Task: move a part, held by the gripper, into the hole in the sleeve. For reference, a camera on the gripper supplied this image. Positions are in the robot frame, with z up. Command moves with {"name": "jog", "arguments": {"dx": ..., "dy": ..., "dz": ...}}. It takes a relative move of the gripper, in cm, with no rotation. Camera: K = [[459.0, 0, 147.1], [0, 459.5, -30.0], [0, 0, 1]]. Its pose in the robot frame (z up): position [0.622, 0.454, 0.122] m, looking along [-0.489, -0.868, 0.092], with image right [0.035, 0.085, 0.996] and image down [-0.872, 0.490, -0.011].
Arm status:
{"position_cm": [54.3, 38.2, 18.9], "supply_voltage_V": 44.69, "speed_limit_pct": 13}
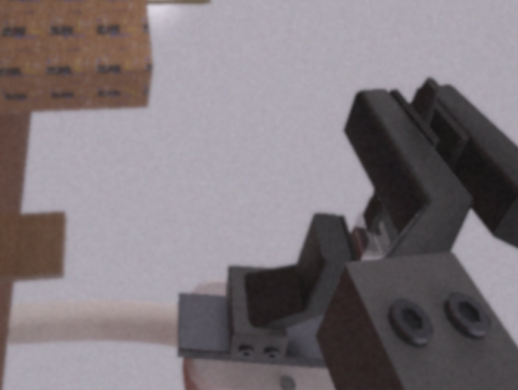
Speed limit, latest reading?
13%
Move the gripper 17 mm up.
{"name": "jog", "arguments": {"dx": 0.0, "dy": 0.0, "dz": 1.7}}
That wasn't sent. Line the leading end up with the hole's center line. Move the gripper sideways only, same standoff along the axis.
{"name": "jog", "arguments": {"dx": 0.0, "dy": -0.3, "dz": 0.5}}
